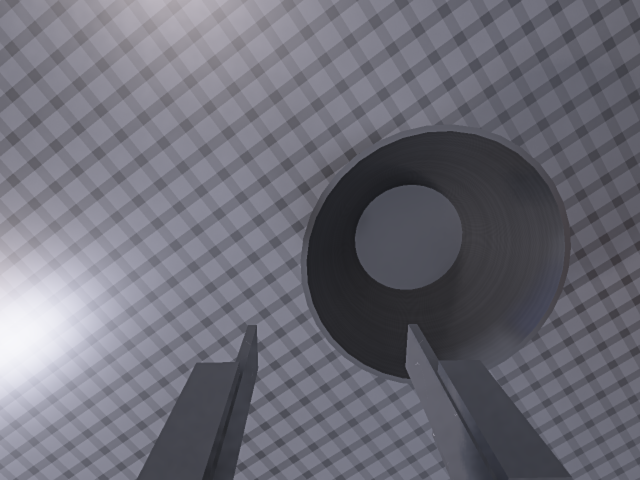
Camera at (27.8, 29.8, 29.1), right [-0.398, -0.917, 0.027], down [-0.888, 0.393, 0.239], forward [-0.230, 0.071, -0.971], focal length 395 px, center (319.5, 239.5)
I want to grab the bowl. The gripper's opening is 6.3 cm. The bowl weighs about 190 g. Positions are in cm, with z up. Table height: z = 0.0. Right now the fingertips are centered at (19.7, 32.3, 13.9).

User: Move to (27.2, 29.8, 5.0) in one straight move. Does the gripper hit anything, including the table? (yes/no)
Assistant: yes

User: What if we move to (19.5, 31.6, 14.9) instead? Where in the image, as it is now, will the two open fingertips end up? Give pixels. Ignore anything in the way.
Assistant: (273, 356) and (430, 355)

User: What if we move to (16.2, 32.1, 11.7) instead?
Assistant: (298, 380) and (423, 379)
